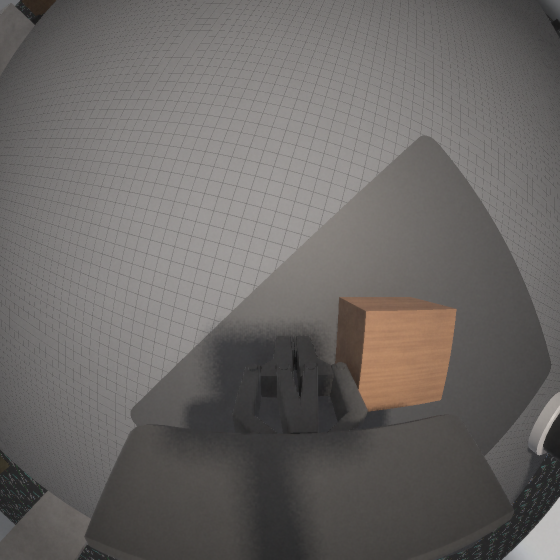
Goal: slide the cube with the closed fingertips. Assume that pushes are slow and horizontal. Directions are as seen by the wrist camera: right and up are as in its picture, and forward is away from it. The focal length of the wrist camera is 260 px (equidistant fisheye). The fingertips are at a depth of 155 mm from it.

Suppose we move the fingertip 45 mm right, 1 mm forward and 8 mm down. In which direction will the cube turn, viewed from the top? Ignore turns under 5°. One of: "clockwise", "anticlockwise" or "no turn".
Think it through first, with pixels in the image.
The push goes from (292, 346) to (362, 355).
In the image, it goes mostly right.
The center of mass is at (389, 346). Projected to the push's height, it's at (378, 338).
The push's line passes below the center of mass.
Pushing right, below the center of mass, turns it counterclockwise.
Answer: anticlockwise
